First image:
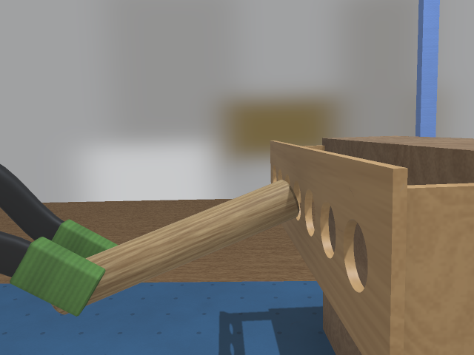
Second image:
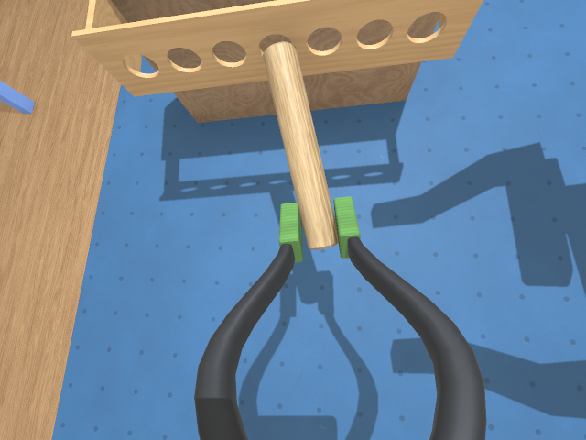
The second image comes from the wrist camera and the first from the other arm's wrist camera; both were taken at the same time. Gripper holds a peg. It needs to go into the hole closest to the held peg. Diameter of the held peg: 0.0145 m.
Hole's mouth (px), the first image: (297, 200)
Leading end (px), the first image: (291, 197)
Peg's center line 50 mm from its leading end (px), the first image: (159, 251)
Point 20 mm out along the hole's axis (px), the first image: (242, 202)
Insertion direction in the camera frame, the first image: [1.00, -0.03, 0.03]
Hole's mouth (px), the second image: (276, 48)
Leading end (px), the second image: (278, 50)
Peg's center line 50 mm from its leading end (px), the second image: (305, 166)
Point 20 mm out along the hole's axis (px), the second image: (277, 89)
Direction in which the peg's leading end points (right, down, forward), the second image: [-0.23, -0.97, -0.07]
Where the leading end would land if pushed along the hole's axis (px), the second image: (278, 45)
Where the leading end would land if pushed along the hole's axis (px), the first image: (297, 197)

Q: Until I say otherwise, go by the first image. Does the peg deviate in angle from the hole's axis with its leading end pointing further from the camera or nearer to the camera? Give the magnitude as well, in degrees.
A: Further, 6 degrees

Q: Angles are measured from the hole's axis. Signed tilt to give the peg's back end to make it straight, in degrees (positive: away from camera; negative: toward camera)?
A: +6°

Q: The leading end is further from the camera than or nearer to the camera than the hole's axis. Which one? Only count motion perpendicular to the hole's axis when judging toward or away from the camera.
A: Nearer

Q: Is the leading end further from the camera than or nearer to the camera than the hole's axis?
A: Nearer
